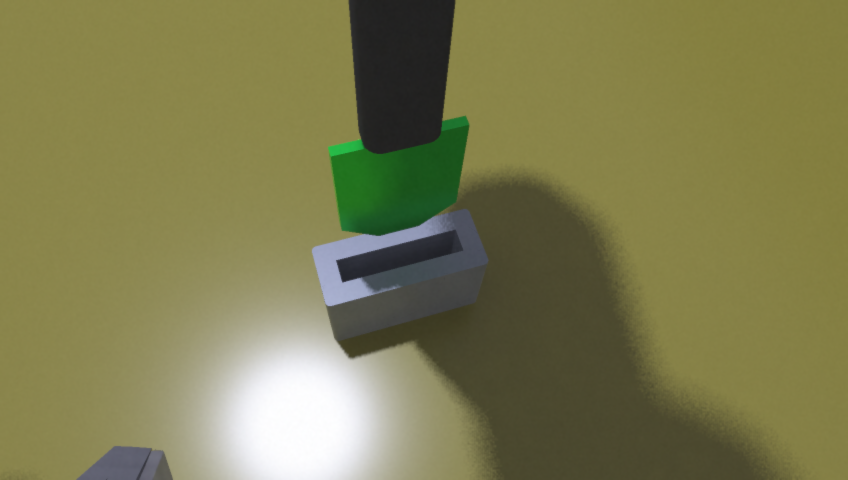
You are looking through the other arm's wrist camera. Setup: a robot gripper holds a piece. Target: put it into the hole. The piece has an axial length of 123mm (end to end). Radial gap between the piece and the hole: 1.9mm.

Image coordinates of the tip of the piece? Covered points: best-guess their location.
(398, 229)
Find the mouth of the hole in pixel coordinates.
(400, 255)
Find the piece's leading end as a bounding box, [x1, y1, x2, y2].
[377, 222, 418, 236]
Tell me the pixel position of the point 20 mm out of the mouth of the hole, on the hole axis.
(401, 214)
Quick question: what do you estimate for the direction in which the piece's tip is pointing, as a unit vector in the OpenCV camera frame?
[-0.04, 0.46, 0.89]
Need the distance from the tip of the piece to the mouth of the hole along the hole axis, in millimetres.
7.3 mm
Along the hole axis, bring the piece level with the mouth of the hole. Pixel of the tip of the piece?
(398, 243)
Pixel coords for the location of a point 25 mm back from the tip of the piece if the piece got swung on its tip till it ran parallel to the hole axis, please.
(399, 168)
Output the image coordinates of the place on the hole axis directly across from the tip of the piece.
(400, 241)
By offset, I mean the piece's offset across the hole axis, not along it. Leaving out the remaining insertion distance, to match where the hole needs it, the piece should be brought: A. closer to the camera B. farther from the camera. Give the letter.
A
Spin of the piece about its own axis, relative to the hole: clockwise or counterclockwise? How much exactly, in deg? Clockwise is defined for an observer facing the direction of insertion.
0.0 degrees
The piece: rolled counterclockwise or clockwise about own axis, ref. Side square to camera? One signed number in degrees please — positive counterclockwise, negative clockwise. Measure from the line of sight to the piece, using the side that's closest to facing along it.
17.2
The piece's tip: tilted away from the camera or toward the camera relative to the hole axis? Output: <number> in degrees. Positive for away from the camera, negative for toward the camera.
0.1
